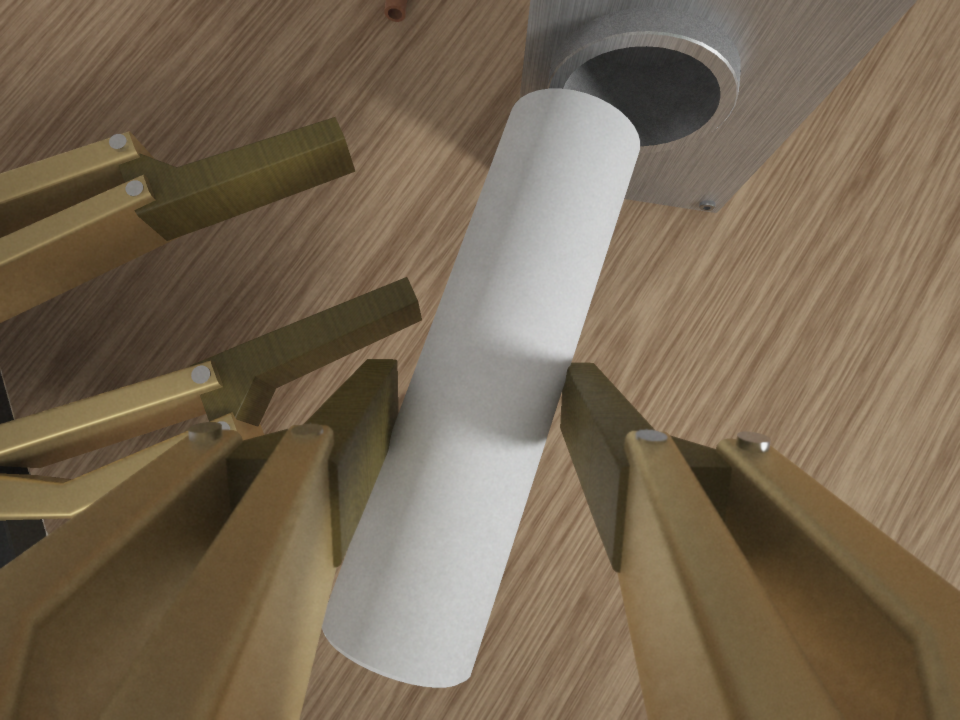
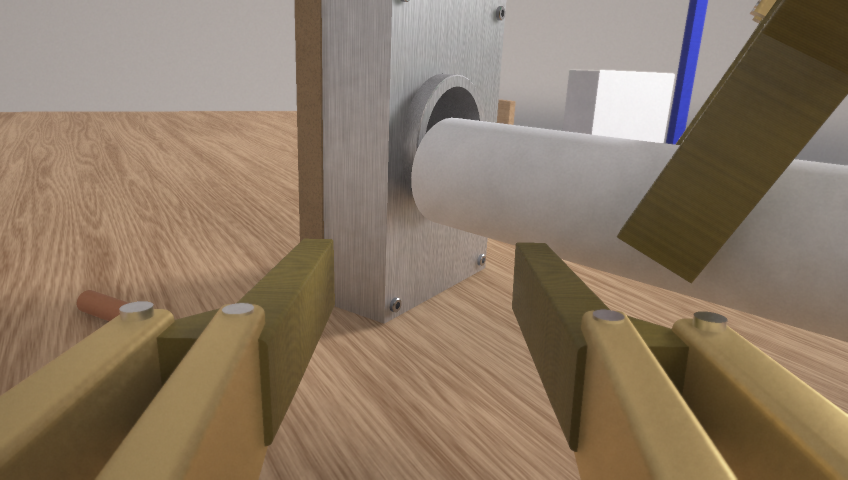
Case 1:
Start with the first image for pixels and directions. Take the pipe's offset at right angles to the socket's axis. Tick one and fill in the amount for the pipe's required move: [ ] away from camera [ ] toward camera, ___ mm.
Toward camera, 5.8 mm
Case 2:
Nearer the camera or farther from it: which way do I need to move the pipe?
Nearer the camera.
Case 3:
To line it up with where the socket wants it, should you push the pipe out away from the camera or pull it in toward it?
Pull in
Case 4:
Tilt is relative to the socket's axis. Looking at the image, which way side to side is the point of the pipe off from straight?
Right
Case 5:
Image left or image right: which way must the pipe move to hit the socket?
Image right
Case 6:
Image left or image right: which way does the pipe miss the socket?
Image left
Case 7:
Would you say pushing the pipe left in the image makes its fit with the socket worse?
Yes
